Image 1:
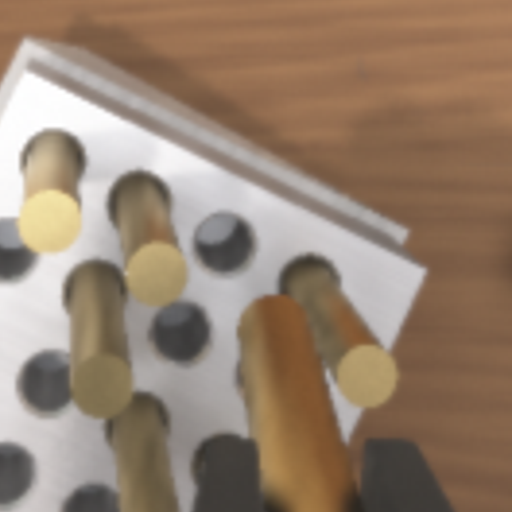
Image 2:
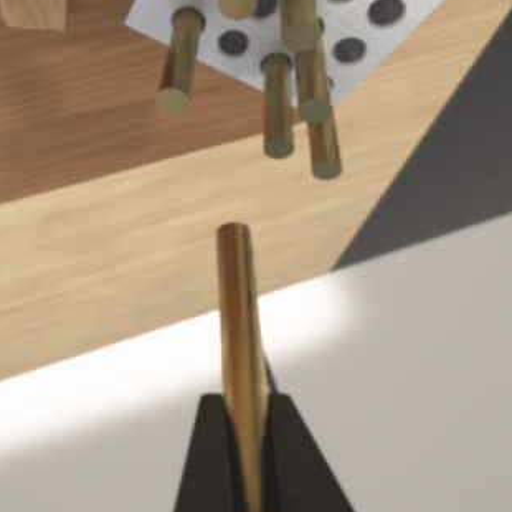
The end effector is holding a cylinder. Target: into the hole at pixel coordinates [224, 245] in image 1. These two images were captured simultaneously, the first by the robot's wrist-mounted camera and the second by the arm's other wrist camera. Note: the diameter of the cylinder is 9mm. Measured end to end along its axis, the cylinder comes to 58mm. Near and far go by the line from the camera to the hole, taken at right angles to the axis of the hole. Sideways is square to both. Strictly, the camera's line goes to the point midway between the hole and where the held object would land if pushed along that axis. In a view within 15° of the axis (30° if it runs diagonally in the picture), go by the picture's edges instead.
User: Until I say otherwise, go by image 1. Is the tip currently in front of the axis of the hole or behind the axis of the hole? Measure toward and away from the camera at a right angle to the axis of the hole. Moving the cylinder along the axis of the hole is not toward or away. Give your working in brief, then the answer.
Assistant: Image 1: tip at (274, 331), hole at (224, 245)
Image 2: tip at (233, 232), hole at (233, 44)
Let g be the gap along the axis, d the offset away from image 1's camera, and s the offset to the right in image 1
s ≈ 1.0 mm
In image 1 it looks 11.3 mm out along the axis: 0.31 g + 0.95 d - 0.01 s = 11.3
In image 2 it looks 46.4 mm out along the axis: 0.56 g - 0.74 d + 0.36 s = 46.4
Solving: g = 68.4 mm, d = -10.4 mm
Answer: In front
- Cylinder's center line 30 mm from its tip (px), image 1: (299, 458)
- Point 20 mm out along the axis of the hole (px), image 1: (241, 281)
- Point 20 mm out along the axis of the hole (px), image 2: (230, 82)
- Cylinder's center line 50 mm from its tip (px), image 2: (250, 466)
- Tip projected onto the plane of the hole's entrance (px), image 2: (242, 68)
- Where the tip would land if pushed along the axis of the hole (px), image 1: (204, 190)
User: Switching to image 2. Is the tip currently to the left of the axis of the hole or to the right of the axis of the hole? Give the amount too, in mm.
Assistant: Right, 3.4 mm
